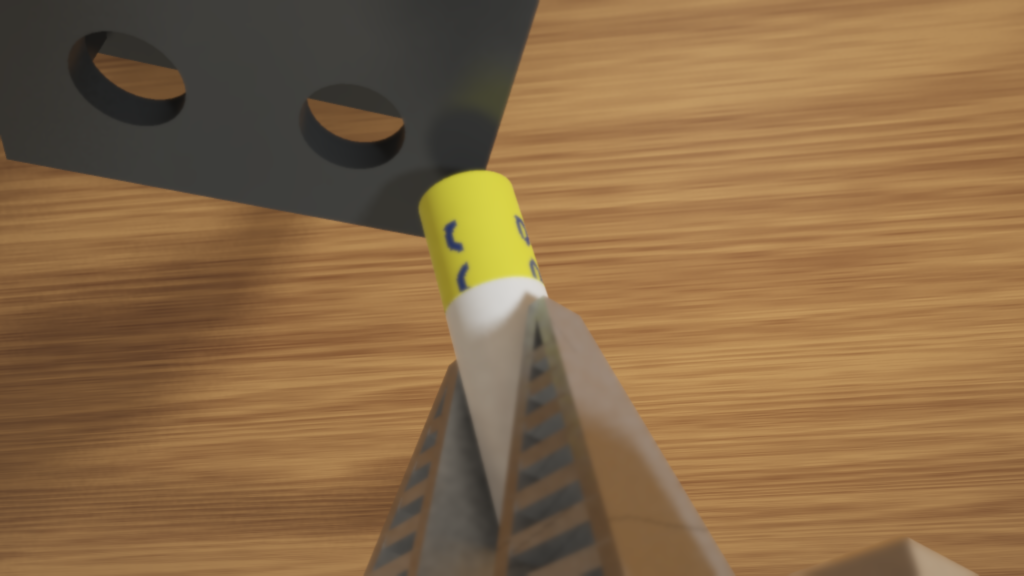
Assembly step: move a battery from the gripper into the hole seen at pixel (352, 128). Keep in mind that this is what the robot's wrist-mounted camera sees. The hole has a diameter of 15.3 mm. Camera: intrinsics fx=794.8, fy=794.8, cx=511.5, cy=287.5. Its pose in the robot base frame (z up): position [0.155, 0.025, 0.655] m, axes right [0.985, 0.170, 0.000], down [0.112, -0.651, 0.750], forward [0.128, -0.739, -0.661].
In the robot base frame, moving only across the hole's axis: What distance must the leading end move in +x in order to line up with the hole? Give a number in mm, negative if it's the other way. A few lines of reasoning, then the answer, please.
Move right ≈ -17.6 mm, along [1.00, -0.03, 0.00]
Move away from the camera ≈ -5.1 mm, along [-0.03, -1.00, 0.00]
x: -17.6 × 1.0 + -5.1 × -0.03 = -17.4 mm
=> -17.4
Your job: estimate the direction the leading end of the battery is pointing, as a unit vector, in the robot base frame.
[-0.30, 0.20, -0.93]
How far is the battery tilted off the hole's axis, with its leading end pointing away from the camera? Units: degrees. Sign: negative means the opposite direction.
-11
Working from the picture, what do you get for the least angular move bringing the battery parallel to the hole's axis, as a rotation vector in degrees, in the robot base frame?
[-11, -17, 0]
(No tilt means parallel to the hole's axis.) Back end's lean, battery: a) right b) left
a
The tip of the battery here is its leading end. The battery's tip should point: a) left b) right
b
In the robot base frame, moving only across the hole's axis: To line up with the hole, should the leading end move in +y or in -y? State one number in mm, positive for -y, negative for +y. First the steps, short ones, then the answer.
Move right ≈ -17.6 mm, along [1.00, -0.03, 0.00]
Move away from the camera ≈ -5.1 mm, along [-0.03, -1.00, 0.00]
y: -17.6 × -0.03 + -5.1 × -1.0 = 5.6 mm
=> -5.6
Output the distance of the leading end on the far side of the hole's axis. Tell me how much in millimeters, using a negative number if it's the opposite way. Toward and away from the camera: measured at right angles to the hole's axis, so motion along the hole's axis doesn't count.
5.1
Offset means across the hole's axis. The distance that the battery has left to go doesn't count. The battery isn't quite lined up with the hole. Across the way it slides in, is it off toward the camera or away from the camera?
away
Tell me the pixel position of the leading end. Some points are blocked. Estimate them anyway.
(465, 198)
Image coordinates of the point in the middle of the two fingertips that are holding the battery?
(512, 341)
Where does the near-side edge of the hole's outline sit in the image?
(355, 84)
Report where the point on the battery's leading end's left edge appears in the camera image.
(418, 203)
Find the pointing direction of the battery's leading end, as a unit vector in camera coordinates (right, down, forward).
[-0.26, -0.86, 0.44]
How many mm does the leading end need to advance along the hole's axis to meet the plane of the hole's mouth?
5.7 mm
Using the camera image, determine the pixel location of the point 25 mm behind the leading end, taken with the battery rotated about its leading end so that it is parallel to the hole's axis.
(457, 330)
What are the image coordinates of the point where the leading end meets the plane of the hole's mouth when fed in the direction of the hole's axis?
(466, 173)
